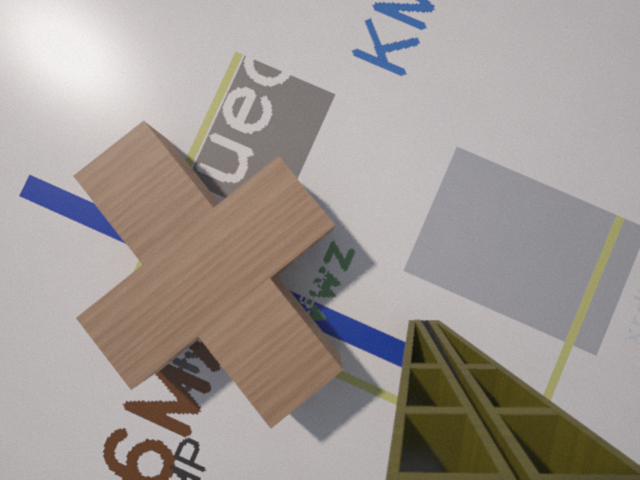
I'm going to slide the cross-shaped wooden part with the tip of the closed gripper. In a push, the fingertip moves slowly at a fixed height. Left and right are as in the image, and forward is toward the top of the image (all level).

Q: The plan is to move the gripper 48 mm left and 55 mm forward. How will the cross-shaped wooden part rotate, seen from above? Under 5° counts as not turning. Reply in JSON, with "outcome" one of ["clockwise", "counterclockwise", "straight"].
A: {"outcome": "counterclockwise"}

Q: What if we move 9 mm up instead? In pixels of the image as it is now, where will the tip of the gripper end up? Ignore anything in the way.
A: (429, 351)
